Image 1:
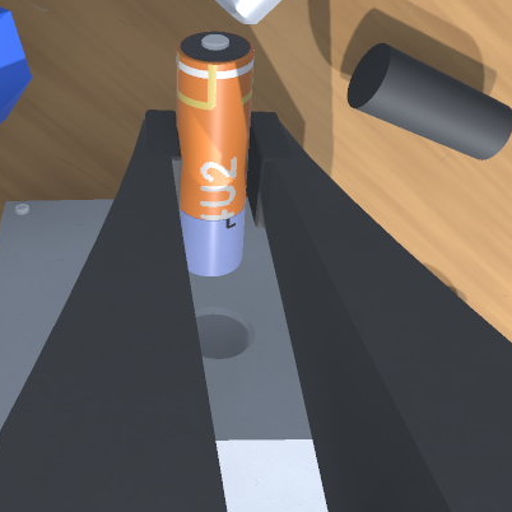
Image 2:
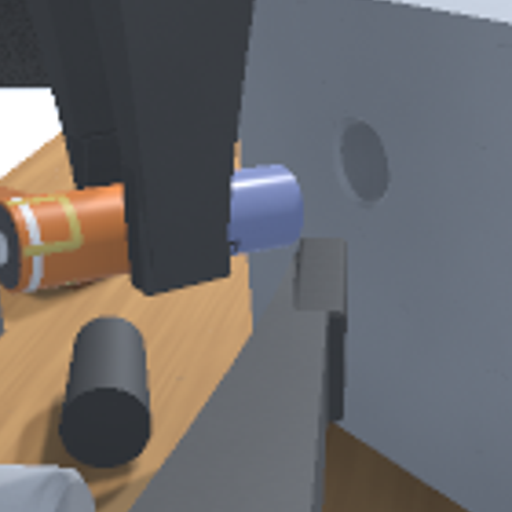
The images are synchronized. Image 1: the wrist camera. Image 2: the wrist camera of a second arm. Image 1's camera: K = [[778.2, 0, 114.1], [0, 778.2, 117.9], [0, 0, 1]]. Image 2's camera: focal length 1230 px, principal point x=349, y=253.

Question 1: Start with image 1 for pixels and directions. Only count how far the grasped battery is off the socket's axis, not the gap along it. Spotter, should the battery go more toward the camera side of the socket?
Yes
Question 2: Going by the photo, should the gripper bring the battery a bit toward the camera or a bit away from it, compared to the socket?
A bit toward the camera, 3.4 mm.
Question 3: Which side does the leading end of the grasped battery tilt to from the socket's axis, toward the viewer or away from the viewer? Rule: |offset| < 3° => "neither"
away
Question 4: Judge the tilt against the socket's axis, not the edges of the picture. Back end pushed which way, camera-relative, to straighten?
Away from the camera.
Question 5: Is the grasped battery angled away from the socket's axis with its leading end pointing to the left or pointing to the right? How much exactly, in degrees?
0°
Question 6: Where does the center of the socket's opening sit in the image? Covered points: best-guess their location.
x=215, y=331
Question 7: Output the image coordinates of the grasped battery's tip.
x=208, y=255
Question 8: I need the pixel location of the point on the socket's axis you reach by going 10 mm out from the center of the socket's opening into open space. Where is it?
x=216, y=295
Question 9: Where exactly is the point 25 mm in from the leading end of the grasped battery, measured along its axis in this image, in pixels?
x=211, y=159
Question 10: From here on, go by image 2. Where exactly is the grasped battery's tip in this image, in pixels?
x=282, y=205
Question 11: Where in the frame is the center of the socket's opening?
x=359, y=163
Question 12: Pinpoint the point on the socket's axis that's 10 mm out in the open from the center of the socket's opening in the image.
x=314, y=174
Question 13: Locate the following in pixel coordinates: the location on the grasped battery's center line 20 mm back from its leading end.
x=180, y=220
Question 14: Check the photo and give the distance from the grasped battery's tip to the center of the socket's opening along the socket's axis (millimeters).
17.8 mm
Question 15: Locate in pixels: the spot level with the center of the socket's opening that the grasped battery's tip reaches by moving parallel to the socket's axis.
x=365, y=183
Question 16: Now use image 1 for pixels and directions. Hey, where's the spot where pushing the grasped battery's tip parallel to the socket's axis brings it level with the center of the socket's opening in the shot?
x=207, y=321
